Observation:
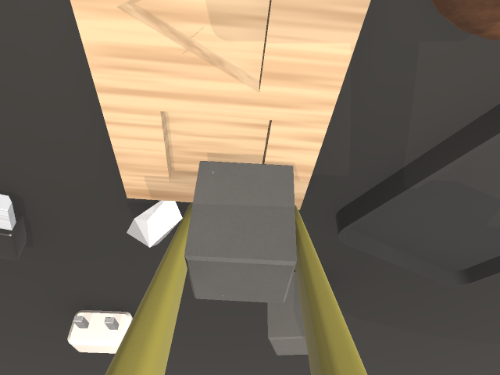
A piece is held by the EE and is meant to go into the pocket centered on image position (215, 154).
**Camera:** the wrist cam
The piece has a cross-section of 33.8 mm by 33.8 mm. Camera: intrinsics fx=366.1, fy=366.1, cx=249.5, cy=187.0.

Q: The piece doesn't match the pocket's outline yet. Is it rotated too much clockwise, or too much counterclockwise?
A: It's rotated too much counterclockwise.
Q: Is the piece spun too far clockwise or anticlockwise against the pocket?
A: anticlockwise
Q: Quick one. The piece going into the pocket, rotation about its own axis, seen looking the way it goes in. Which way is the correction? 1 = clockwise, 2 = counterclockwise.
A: 1
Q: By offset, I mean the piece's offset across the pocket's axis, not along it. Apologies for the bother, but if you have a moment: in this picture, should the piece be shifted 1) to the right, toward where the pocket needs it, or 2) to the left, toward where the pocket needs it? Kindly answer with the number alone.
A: 2
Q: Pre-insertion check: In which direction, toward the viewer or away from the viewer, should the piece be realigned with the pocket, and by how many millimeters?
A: Toward the viewer, 17.0 mm
